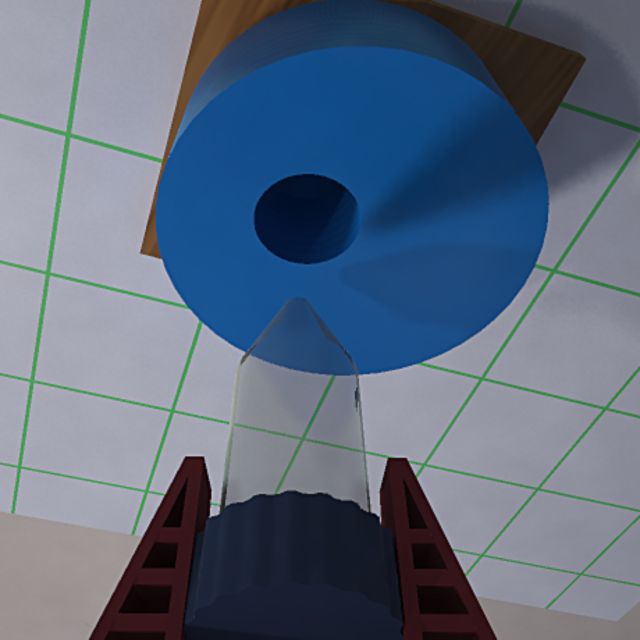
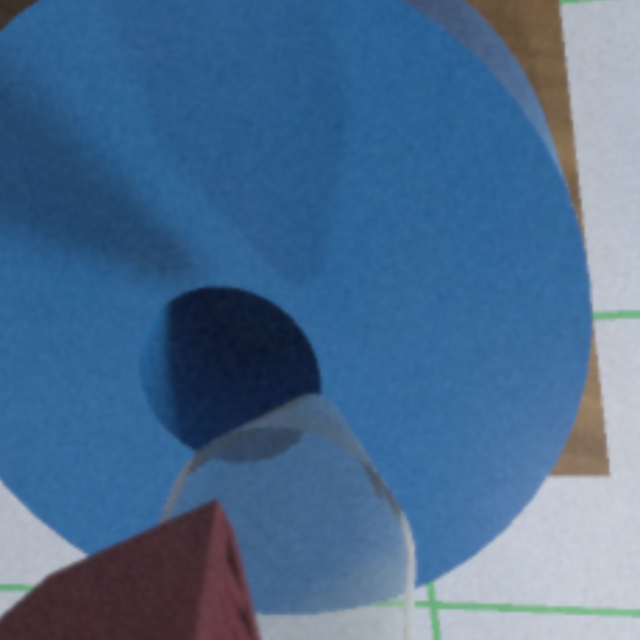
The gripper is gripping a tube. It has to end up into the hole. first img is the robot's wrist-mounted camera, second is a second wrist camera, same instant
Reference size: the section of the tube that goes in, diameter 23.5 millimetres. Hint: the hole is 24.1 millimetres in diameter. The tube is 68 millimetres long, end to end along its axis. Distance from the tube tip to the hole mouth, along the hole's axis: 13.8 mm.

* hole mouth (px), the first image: (307, 221)
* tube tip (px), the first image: (297, 307)
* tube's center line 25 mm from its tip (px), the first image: (296, 395)
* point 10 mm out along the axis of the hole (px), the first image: (307, 246)
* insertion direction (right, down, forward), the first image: [-0.01, -0.55, 0.84]
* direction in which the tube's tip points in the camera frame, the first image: [-0.01, -0.55, 0.84]
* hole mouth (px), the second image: (228, 375)
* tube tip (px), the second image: (315, 418)
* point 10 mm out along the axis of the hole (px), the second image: (210, 418)
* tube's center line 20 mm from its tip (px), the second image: (288, 537)
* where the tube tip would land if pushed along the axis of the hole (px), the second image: (329, 357)
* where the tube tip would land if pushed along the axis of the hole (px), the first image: (298, 268)

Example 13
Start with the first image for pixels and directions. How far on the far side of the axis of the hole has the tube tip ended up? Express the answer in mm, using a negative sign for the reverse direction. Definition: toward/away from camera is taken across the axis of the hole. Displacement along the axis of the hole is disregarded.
13.4

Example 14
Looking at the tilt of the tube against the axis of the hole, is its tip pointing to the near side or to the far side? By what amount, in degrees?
0°

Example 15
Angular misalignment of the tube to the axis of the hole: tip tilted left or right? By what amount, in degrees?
0°

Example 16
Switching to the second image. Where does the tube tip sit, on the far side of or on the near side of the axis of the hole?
near side
